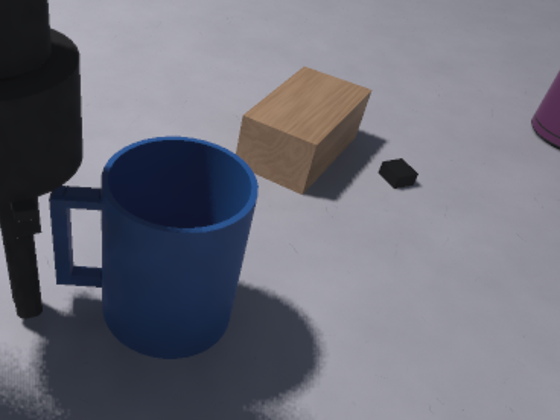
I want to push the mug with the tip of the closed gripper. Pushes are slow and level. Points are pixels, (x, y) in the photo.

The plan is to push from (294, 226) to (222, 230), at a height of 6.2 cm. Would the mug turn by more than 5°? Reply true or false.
false

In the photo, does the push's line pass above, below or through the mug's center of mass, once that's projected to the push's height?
Through it

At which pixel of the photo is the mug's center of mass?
(161, 257)

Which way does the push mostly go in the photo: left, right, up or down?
left
